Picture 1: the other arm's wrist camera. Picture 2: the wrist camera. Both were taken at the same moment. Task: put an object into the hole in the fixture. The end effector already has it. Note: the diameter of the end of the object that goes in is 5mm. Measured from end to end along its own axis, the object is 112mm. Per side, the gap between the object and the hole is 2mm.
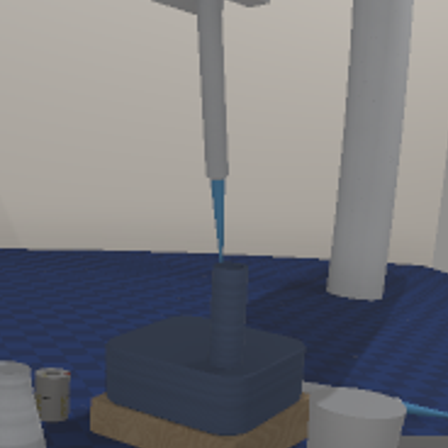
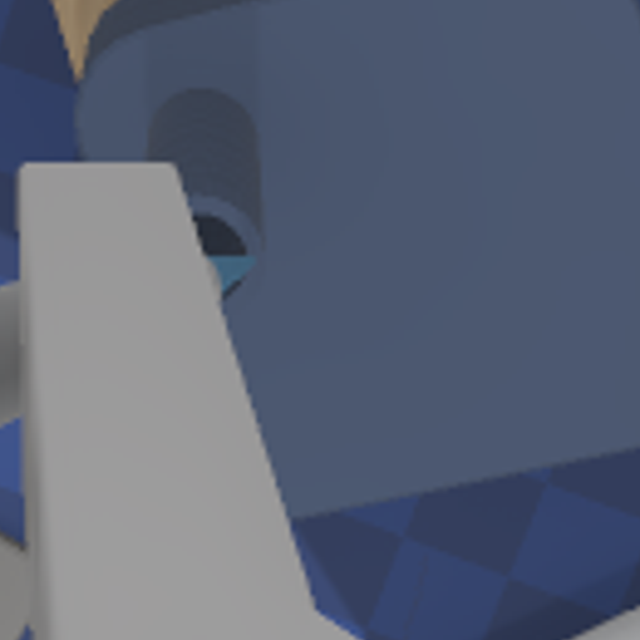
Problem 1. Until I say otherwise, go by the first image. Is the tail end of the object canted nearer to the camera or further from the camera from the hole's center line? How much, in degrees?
19° nearer

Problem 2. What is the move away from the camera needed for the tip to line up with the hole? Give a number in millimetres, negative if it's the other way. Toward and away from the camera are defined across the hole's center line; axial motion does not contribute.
-3.5

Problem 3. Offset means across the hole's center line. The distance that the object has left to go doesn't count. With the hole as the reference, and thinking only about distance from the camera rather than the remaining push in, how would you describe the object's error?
Further from the camera than the target

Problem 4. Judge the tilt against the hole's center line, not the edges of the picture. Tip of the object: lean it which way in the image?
Left

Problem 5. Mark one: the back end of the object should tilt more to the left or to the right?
right

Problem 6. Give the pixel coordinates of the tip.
(221, 262)

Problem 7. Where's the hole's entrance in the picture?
(230, 266)

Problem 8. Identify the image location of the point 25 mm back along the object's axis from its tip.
(218, 199)

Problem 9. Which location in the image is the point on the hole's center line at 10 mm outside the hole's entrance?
(232, 237)

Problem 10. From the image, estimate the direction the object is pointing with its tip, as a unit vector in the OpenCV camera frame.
[0.03, 0.74, 0.67]

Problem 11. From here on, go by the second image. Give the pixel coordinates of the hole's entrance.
(200, 258)

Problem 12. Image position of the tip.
(250, 261)

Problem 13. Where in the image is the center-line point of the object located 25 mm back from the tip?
(198, 280)

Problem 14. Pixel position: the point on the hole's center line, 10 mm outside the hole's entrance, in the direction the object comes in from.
(200, 298)

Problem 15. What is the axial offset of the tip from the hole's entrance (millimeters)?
0.3

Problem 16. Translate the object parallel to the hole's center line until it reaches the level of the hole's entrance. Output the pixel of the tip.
(250, 259)

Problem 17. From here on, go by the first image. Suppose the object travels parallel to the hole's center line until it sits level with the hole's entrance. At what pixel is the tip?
(221, 263)
